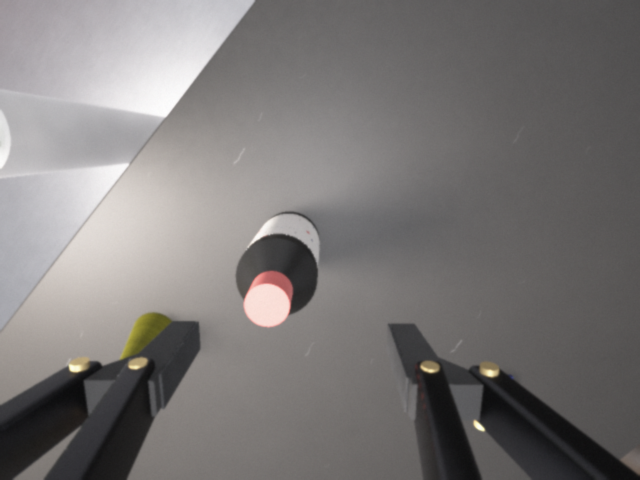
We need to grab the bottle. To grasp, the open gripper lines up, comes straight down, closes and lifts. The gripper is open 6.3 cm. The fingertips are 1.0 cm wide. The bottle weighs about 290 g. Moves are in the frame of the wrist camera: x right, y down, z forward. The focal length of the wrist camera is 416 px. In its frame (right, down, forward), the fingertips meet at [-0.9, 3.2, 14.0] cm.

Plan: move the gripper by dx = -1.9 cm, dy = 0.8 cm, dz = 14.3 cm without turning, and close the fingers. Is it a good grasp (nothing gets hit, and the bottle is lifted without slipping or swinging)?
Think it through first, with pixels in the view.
Open fingertips: [232, 299] and [325, 300]
Their height above the table: 15.1 cm
Way in: clear.
The fingers overlap it by 2.4 cm from their tips.
Width at the pads: 2.8 cm
Once gripped, the pads press on it head-on.
Weight: about 290 g
Center of mass: [283, 259], 0.6 cm horizontally from the middle of where it's gripped
The pads can hold that.
Answer: Yes

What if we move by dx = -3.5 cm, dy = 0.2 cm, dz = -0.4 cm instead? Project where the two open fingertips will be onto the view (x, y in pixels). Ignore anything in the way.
[89, 343] and [280, 345]

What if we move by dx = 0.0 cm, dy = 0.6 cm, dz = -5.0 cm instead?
[133, 415] and [424, 419]
